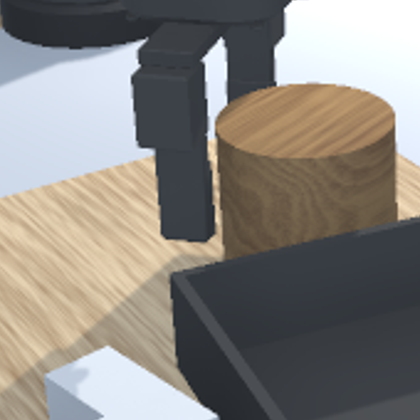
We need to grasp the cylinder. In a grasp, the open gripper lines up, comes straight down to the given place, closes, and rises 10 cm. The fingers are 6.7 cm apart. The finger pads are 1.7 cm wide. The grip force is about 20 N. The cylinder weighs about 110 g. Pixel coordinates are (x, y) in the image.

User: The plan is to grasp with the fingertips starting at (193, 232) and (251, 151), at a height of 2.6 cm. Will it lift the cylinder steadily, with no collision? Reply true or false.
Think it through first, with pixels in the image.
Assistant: Way in: clear.
The fingers overlap it by 3.1 cm from their tips.
They only catch its edge, so the first finger pushes it aside.
Answer: false
